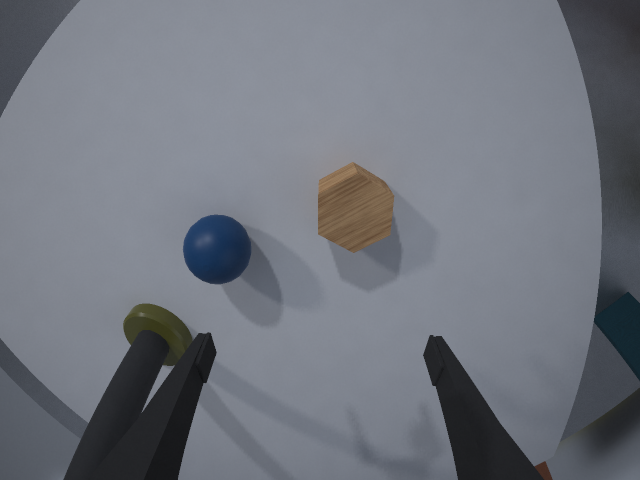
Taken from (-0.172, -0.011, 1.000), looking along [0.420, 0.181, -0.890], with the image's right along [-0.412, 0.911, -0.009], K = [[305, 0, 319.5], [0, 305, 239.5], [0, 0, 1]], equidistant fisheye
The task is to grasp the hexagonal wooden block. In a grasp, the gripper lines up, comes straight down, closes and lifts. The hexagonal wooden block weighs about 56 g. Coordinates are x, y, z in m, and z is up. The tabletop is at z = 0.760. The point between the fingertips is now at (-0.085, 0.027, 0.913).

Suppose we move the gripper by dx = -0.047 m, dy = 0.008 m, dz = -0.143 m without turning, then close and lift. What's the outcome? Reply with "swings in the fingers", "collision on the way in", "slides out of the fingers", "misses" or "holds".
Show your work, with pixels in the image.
Open fingertips: (296, 166) and (412, 169)
Their height above the table: 0.011 m
Way in: clear.
The fingers overlap it by 0.026 m from their tips.
They meet a corner or a slope.
That's too steep for friction to hold.
Answer: slides out of the fingers

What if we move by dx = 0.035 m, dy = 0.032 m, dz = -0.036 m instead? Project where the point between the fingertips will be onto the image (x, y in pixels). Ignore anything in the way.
(345, 354)

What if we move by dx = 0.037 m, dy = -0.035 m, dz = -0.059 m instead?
(245, 295)

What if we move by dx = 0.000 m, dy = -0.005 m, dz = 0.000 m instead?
(308, 344)

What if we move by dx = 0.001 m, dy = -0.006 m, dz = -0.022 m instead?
(307, 310)
